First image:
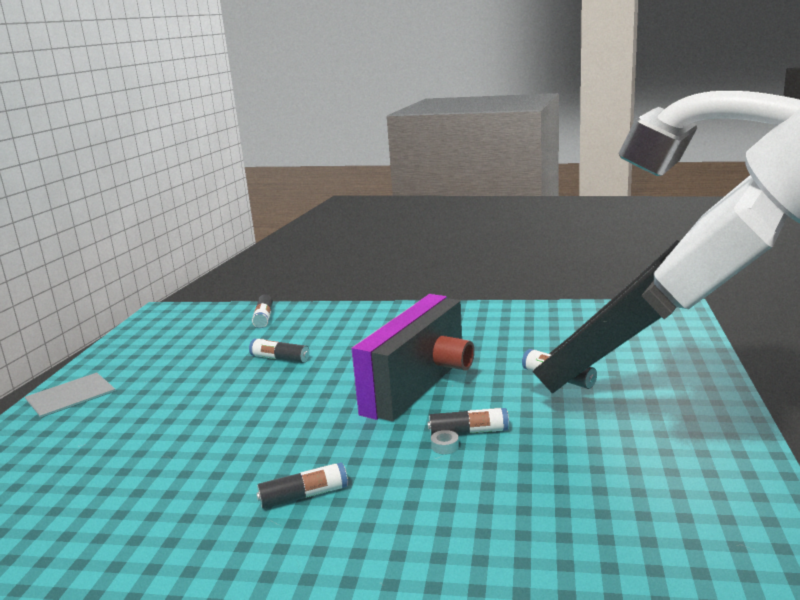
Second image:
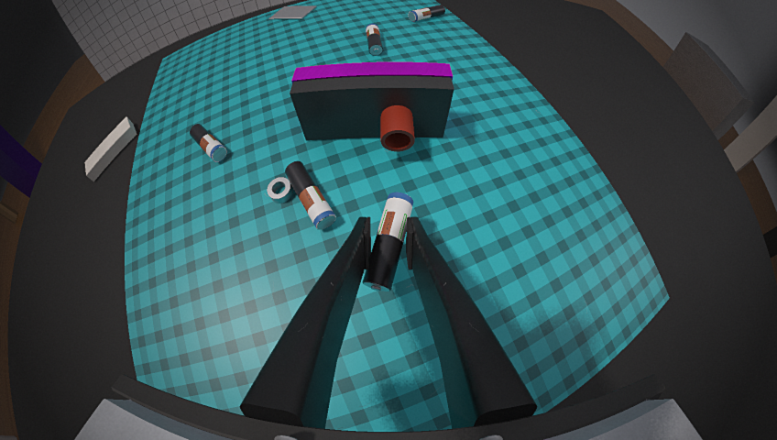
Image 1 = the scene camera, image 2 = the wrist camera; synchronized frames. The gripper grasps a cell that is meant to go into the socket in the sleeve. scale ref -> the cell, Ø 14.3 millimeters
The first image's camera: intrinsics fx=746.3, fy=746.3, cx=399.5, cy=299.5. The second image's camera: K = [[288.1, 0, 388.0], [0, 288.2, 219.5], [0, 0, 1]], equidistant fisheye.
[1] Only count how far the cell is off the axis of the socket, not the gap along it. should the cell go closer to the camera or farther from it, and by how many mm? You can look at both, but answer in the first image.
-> farther from the camera, 2.5 mm
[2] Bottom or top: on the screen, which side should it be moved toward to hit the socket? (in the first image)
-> bottom
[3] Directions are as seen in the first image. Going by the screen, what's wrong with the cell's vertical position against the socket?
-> It's high
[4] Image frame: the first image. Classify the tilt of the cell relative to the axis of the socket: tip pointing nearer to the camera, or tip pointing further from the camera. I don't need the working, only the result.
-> Further
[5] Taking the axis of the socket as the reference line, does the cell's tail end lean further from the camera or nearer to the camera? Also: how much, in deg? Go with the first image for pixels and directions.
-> Nearer, 14°
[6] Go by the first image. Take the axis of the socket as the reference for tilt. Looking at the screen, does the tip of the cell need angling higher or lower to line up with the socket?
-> Lower
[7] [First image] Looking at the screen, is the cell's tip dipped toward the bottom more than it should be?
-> No
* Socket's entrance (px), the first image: (468, 355)
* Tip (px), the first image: (527, 359)
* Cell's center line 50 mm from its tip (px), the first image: (591, 378)
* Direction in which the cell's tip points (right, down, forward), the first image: [-0.69, -0.19, 0.70]
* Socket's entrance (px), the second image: (397, 141)
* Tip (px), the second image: (400, 199)
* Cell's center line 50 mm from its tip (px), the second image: (376, 287)
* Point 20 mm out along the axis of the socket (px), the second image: (398, 166)
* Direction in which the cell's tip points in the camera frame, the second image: [0.25, -0.87, 0.42]
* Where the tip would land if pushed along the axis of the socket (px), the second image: (398, 135)
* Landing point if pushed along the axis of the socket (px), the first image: (467, 348)
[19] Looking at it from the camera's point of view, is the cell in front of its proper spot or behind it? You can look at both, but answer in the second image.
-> front
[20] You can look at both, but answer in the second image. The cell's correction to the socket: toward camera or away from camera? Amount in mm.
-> Away from camera, 5.6 mm.
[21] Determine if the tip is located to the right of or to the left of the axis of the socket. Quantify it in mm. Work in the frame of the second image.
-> Right, 0.5 mm
